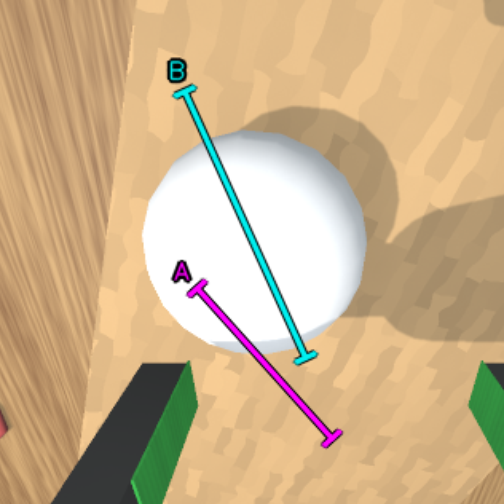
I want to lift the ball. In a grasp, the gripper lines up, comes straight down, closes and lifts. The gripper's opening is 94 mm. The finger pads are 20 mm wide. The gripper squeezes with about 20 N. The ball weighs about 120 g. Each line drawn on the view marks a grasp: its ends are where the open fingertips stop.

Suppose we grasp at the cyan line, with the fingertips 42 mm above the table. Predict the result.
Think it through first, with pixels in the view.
Open fingertips: (184, 91) and (305, 357)
Way in: clear.
The fingers overlap it by 30 mm from their tips.
Width at the pads: 70 mm
Once gripped, the pads press on it about 10° from head-on.
Weight: about 120 g
Center of mass: (260, 246), 1 mm horizontally from the middle of where it's gripped
The pads can hold that.
Answer: It's held firmly, and lifts cleanly.
